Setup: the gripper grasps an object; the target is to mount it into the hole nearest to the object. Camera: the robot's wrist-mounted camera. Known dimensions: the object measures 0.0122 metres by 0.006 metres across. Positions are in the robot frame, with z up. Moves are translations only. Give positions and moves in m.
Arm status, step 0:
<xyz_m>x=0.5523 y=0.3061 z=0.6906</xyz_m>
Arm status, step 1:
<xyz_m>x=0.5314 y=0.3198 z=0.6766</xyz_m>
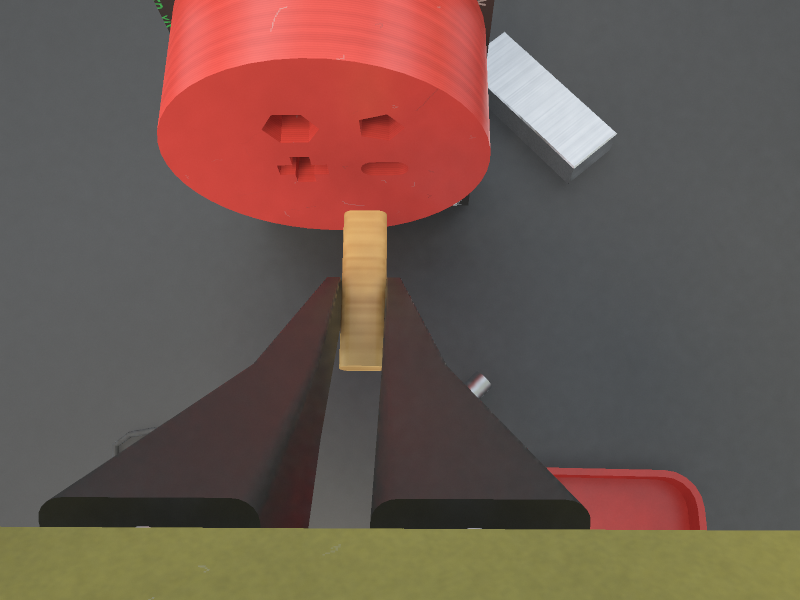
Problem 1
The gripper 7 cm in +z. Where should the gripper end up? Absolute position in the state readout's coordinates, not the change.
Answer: x=0.5314 y=0.3198 z=0.7466
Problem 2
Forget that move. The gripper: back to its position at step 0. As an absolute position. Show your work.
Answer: Now at x=0.5314 y=0.3198 z=0.6766
Move by x=0.0209 y=-0.0137 z=0.0140
x: 0.5314 + 0.0209 = 0.5523
y: 0.3198 - 0.0137 = 0.3061
z: 0.6766 + 0.0140 = 0.6906
Answer: x=0.5523 y=0.3061 z=0.6906
